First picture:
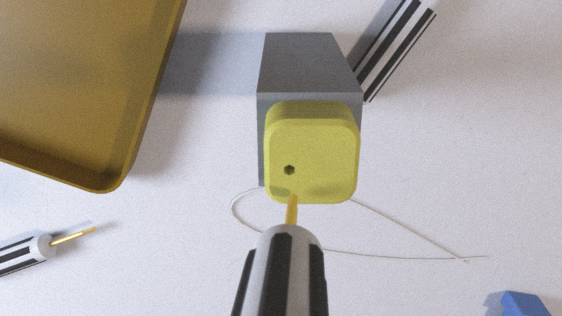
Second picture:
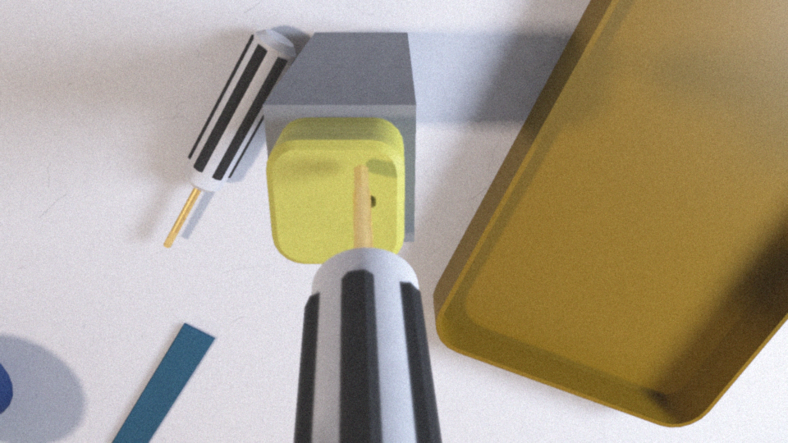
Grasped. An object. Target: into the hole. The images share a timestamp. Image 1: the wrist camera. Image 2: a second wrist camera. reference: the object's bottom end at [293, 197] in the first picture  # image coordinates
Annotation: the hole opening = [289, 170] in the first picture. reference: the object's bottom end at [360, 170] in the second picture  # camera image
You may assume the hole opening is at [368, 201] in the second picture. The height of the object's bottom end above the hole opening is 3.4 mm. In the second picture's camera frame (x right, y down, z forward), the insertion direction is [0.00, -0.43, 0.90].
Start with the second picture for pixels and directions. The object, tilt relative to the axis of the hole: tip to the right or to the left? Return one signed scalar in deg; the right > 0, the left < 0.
-5
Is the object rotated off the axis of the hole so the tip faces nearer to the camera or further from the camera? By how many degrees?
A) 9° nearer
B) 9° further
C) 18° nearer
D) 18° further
A
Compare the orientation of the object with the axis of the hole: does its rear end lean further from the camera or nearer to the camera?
further
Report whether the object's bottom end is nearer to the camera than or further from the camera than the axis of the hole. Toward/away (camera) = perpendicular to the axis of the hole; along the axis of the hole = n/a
nearer
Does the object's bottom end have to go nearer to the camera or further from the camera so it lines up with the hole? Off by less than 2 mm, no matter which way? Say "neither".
further
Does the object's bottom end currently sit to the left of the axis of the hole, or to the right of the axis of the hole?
left
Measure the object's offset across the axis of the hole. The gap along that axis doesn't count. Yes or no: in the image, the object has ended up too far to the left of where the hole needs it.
Yes
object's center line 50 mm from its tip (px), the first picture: [286, 272]
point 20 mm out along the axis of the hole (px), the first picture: [290, 199]
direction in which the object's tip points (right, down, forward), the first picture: [0.06, -0.29, 0.96]
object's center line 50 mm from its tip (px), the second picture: [366, 322]
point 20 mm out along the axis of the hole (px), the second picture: [364, 239]
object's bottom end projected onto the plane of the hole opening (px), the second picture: [361, 165]
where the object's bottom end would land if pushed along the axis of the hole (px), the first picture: [292, 193]
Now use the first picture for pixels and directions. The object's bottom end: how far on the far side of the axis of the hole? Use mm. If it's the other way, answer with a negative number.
9.4
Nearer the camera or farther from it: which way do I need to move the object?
Nearer the camera.
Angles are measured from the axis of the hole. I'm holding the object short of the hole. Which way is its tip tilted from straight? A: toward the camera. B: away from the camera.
B
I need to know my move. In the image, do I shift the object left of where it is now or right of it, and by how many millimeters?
Left of it, 0.9 mm
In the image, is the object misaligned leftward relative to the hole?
No
